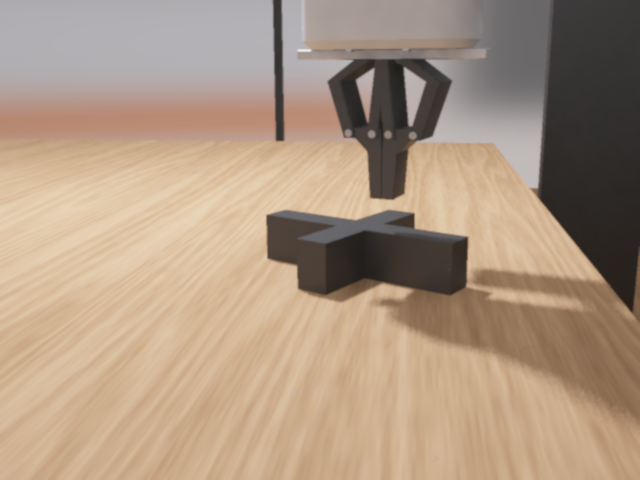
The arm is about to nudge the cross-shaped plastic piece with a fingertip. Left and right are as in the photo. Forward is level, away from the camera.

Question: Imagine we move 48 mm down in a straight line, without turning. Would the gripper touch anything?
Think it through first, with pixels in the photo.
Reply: Path of the gripper's tip: (387, 196) to (386, 270)
Height above the table: 56 mm to 8 mm
After 25 mm, a finger hits the cross-shaped plastic piece at (392, 230).
Answer: Yes.
